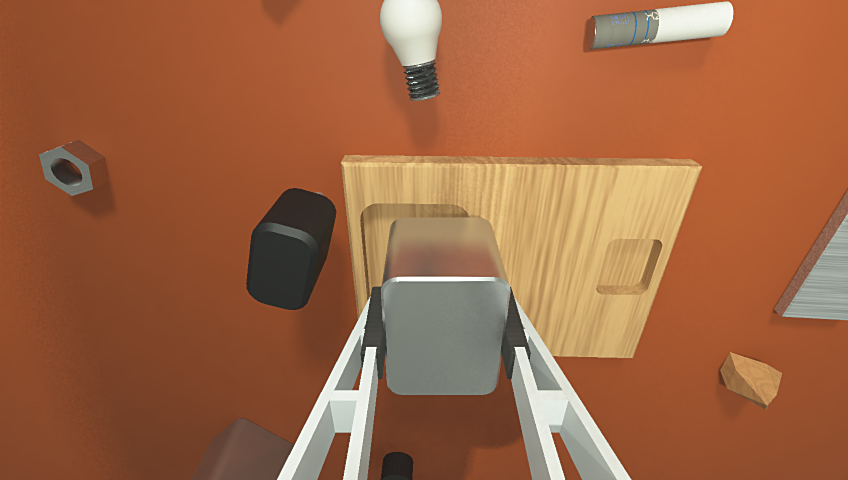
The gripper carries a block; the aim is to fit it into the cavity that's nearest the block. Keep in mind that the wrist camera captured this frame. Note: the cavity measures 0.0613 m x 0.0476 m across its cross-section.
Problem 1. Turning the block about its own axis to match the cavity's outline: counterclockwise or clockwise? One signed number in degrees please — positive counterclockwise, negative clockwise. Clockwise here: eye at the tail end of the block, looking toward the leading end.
0
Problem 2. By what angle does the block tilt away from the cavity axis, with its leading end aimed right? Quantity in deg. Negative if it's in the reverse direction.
-2
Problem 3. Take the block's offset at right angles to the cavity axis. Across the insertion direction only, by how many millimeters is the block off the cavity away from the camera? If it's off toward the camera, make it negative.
-1.6 mm
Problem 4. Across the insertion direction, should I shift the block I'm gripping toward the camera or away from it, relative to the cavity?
I should shift it away from the camera.
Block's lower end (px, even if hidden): (440, 273)
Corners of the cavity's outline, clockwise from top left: (358, 202), (471, 204), (464, 316), (368, 314)
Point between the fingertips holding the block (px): (441, 299)
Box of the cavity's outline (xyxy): [358, 202, 471, 316]
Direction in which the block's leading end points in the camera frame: [0.00, -0.51, 0.86]
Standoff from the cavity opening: 8.6 mm
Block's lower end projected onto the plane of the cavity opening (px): (440, 262)
